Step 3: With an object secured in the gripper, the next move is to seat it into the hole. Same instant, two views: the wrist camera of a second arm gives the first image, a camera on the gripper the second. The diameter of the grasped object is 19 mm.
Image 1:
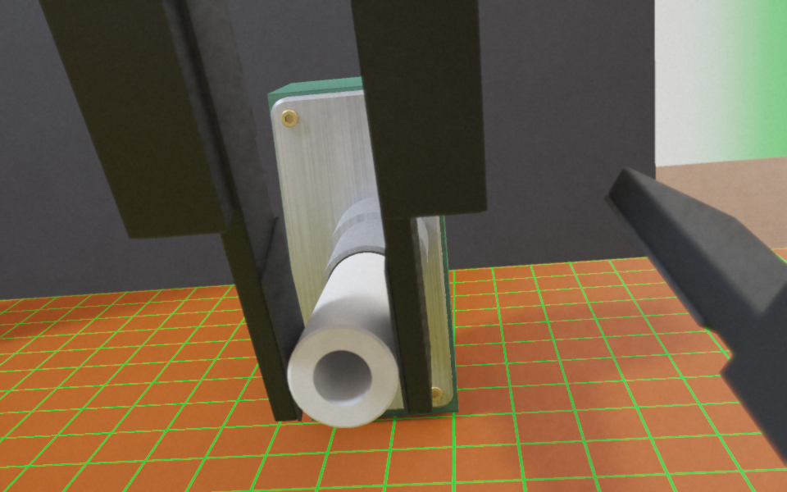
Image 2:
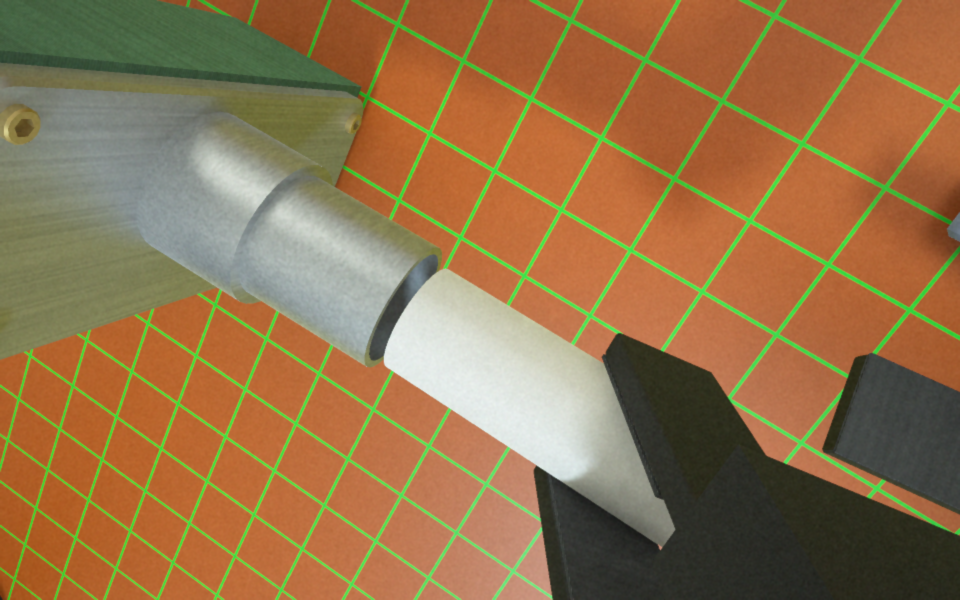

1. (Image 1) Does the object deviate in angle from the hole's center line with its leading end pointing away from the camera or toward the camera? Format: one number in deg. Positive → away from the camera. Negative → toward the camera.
3
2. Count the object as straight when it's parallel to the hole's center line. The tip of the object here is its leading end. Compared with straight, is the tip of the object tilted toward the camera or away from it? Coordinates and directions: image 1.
The tip is tilted 3° away from the camera.
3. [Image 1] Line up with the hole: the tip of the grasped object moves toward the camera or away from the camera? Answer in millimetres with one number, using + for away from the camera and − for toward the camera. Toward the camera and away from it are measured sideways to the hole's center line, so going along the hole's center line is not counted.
1
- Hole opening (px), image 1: (369, 292)
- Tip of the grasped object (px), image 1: (368, 292)
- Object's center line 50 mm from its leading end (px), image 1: (343, 374)
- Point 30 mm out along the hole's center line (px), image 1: (357, 341)
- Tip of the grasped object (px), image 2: (418, 318)
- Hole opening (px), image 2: (404, 307)
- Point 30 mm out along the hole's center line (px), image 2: (560, 401)
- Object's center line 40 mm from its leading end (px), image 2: (631, 452)
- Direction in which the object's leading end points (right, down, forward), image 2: [-0.83, -0.51, 0.21]
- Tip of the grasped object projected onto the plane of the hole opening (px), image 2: (402, 308)
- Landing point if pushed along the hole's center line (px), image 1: (369, 288)
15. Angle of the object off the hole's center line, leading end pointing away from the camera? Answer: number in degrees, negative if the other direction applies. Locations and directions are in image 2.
3
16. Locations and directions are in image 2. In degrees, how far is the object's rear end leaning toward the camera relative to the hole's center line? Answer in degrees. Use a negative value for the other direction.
3
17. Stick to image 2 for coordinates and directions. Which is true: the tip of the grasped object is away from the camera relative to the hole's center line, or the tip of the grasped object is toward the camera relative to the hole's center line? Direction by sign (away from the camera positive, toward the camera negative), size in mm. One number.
-1
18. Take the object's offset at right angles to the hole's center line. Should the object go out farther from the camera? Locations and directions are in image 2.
Yes
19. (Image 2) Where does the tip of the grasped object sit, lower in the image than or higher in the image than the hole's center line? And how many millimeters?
0 mm
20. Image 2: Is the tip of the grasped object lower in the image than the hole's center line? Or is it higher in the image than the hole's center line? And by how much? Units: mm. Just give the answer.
0 mm
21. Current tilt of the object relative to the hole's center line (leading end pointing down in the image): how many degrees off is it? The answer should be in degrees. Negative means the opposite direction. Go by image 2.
-1
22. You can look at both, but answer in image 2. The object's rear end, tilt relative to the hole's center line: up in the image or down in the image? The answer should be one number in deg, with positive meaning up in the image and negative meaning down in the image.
-1
